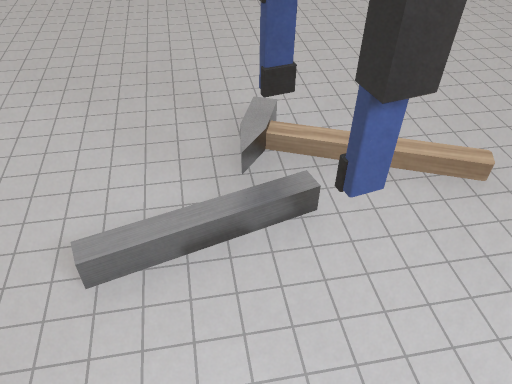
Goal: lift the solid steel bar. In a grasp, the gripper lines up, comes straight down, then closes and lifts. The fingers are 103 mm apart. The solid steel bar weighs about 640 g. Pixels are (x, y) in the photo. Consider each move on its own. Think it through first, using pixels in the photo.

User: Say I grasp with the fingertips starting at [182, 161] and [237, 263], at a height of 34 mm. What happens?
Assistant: Way in: clear.
Between the pads: nothing. They close 9 mm short of it.
Answer: The fingers miss it, and close on air.

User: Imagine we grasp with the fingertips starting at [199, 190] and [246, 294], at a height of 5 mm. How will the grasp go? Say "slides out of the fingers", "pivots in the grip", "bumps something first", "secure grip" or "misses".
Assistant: Way in: clear.
The fingers overlap it by 20 mm from their tips.
Width at the pads: 20 mm
Once gripped, the pads press on it head-on.
Weight: about 640 g
Center of mass: [206, 224], 8 mm horizontally from the middle of where it's gripped
The pads can hold that.
Answer: secure grip

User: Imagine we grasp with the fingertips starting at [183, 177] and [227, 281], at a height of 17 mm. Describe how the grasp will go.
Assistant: Way in: clear.
The fingers overlap it by 8 mm from their tips.
Width at the pads: 20 mm
Once gripped, the pads press on it head-on.
Weight: about 640 g
Center of mass: [206, 224], 3 mm horizontally from the middle of where it's gripped
The pads can hold that.
Answer: It's held firmly, and lifts cleanly.

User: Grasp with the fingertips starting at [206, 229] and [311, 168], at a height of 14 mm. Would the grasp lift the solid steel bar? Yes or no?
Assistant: Way in: a finger hits the solid steel bar at [207, 222].
Answer: No

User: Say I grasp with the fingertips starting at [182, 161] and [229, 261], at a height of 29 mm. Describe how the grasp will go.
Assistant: Way in: clear.
Between the pads: nothing. They close 4 mm short of it.
Answer: The fingers miss it, and close on air.

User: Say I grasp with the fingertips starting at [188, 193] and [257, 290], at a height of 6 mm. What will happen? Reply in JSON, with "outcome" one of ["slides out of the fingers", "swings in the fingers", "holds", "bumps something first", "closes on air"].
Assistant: Way in: clear.
The fingers overlap it by 18 mm from their tips.
Width at the pads: 20 mm
Once gripped, the pads press on it head-on.
Weight: about 640 g
Center of mass: [206, 224], 5 mm horizontally from the middle of where it's gripped
The pads can hold that.
Answer: {"outcome": "holds"}
